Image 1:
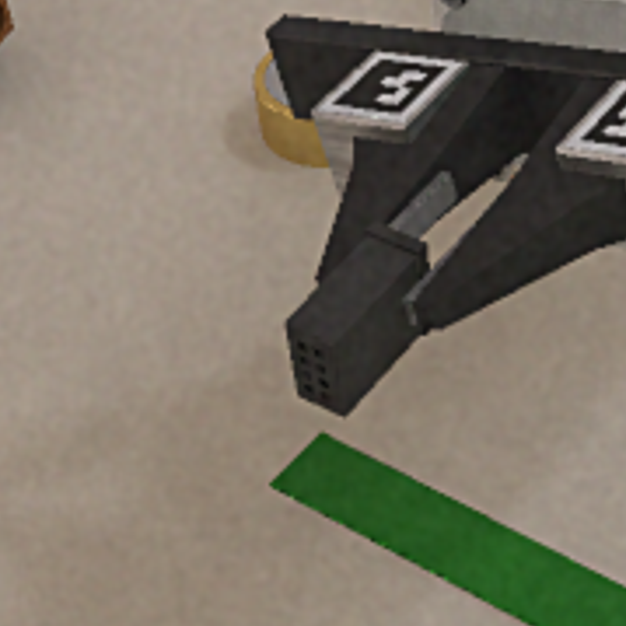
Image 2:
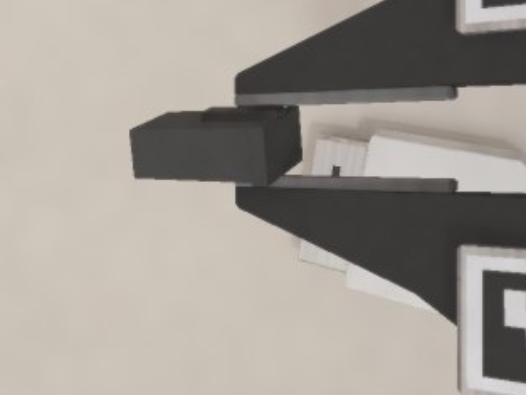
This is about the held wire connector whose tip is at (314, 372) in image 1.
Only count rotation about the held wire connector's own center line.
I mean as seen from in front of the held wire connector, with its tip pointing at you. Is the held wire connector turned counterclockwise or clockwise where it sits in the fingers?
Clockwise
